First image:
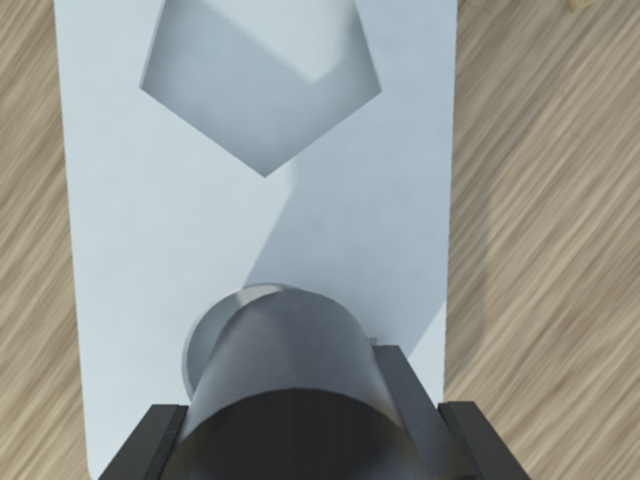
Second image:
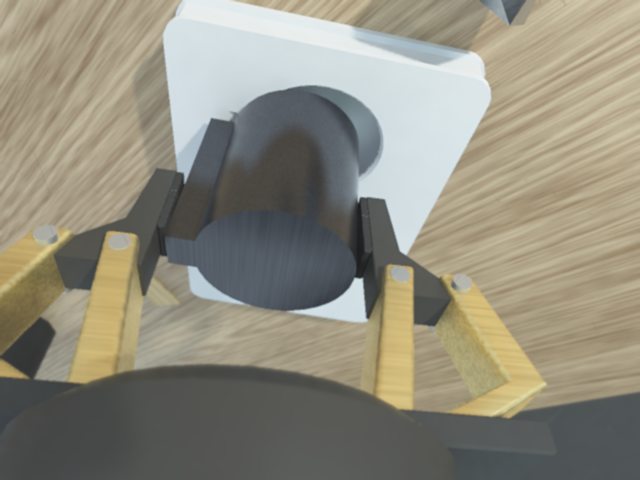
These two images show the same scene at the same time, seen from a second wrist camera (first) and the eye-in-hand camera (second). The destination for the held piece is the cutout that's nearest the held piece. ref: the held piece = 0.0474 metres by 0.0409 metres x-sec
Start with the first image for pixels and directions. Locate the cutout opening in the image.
(267, 365)
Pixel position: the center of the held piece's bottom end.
(292, 367)
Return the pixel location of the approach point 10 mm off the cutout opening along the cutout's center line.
(266, 382)
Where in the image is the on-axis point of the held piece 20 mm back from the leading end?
(293, 410)
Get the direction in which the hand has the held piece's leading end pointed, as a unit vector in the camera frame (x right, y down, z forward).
[-0.07, -0.17, 0.98]
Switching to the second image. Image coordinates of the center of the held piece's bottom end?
(295, 146)
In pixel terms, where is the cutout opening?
(315, 144)
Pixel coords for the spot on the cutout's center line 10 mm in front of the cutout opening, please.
(313, 165)
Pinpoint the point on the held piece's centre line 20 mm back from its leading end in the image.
(288, 189)
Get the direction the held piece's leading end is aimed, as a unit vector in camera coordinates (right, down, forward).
[0.07, -0.76, 0.65]
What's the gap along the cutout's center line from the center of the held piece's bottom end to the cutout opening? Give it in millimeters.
3 mm
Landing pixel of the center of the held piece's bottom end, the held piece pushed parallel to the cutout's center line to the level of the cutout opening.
(296, 141)
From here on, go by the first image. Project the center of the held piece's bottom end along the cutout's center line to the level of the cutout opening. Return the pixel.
(292, 363)
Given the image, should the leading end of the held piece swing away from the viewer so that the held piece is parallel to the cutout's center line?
Yes
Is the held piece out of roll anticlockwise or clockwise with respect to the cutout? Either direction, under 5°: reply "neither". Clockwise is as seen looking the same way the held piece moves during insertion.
neither
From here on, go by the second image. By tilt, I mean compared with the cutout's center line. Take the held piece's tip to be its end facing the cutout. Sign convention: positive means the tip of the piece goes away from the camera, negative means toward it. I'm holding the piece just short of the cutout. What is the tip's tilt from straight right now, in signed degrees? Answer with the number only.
2
